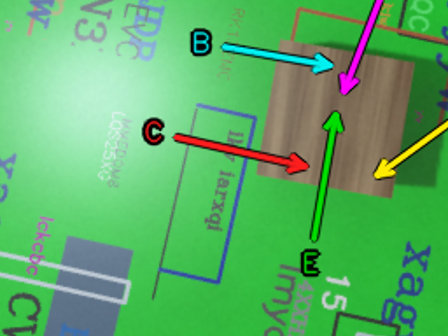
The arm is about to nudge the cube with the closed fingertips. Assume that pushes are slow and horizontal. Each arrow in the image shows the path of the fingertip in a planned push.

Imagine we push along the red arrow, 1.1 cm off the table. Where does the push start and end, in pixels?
From (176, 137) to (304, 166)

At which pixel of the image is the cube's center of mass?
(334, 116)

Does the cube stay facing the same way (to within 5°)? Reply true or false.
false
